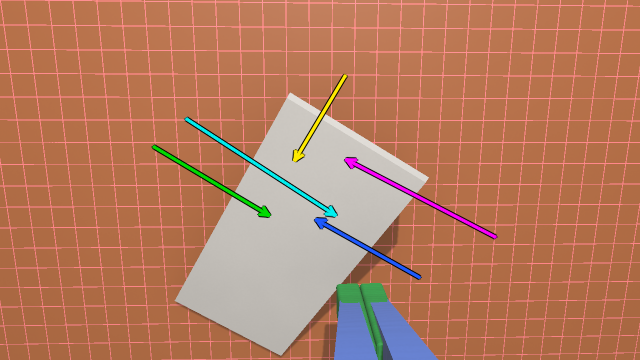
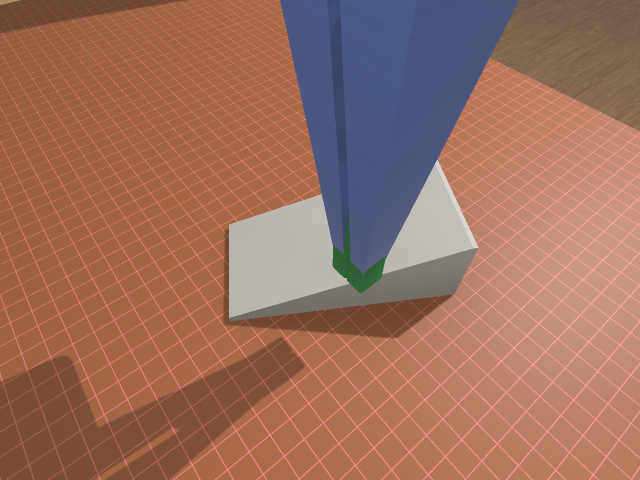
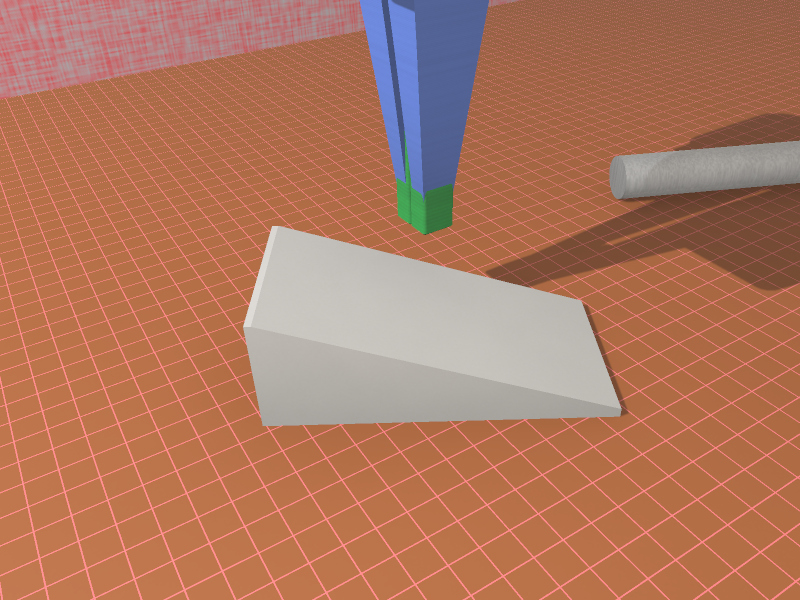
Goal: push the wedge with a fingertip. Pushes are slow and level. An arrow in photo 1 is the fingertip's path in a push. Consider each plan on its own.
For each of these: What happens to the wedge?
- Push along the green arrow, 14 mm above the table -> It slides, and turns counterclockwise by about 15° (seen from above).
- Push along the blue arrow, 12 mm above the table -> It slides along with almost no turn.
